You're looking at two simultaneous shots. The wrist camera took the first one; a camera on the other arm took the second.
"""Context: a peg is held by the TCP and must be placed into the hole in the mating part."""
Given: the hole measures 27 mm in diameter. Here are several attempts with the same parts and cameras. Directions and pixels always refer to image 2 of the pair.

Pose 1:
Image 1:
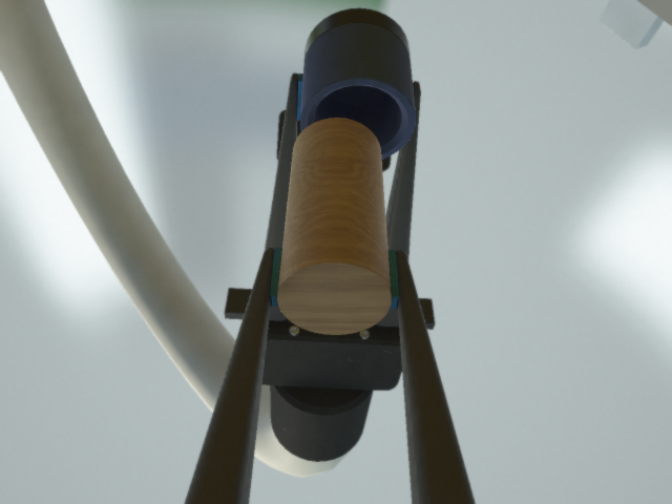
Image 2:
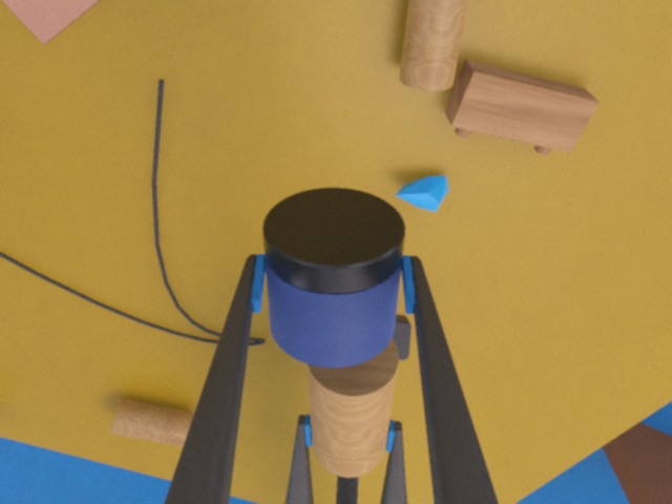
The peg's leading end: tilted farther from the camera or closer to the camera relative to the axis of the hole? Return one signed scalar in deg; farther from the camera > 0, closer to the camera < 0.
-10
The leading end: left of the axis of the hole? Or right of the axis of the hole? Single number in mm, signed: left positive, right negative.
-6
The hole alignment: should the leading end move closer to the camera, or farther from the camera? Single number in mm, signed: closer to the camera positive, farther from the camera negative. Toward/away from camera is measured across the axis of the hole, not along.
-3
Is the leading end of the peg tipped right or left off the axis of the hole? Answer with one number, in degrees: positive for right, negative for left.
-1
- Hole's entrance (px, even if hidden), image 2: x=332, y=321
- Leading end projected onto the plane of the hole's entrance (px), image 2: x=353, y=330
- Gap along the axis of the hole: 10 mm

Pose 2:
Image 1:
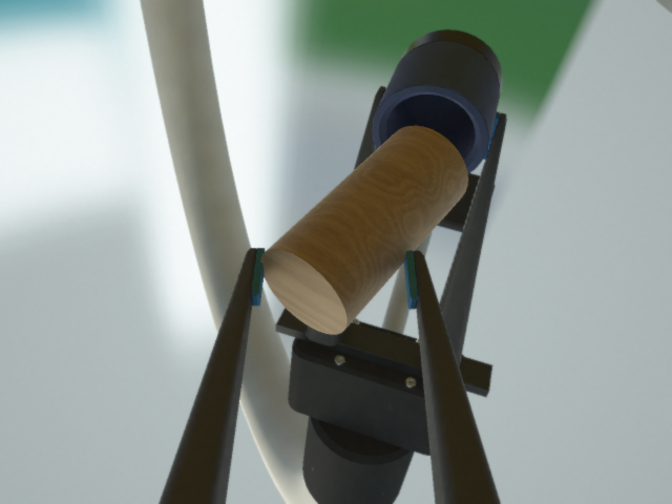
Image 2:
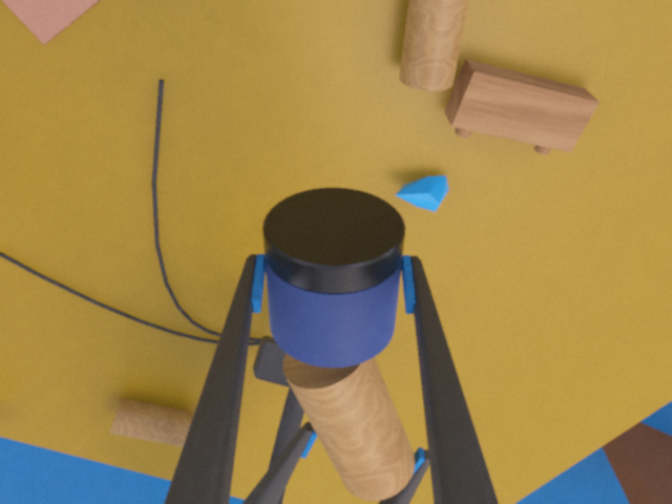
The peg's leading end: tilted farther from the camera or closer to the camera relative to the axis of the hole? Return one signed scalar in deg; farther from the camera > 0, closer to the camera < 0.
3
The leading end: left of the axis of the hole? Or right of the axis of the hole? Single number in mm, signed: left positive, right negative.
2
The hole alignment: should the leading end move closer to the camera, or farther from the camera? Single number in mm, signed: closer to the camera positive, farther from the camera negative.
-1
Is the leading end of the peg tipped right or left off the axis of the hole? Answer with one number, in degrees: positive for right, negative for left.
-20
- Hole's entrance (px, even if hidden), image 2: x=332, y=321
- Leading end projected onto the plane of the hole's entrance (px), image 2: x=324, y=323
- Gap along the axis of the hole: 12 mm

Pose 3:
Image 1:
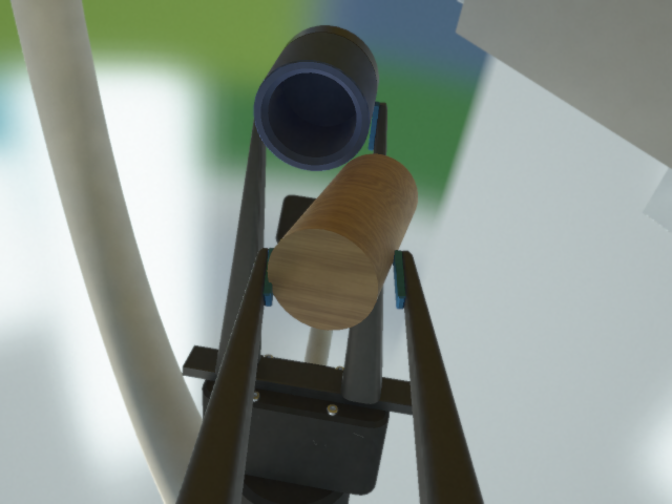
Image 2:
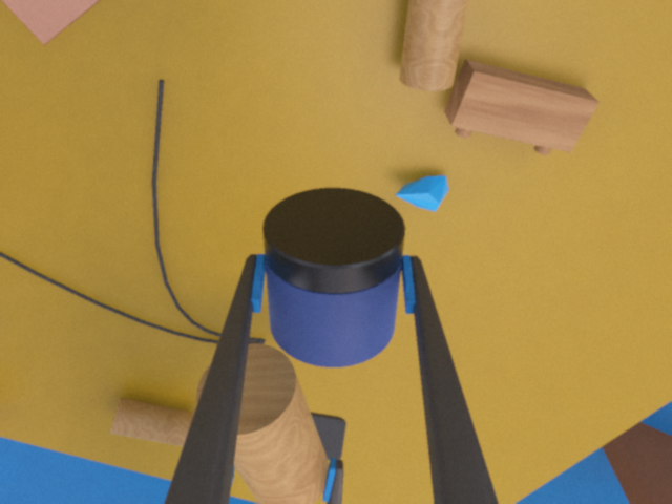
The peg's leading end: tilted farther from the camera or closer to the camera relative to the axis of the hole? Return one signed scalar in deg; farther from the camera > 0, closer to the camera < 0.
-9
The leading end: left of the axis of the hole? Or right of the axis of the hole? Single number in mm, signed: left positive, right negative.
24
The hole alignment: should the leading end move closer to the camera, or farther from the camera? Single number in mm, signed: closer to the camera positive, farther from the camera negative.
-18
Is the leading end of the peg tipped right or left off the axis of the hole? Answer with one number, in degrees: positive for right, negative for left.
-10
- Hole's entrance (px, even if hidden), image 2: x=332, y=321
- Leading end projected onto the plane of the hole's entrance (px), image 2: x=244, y=375
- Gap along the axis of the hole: 4 mm
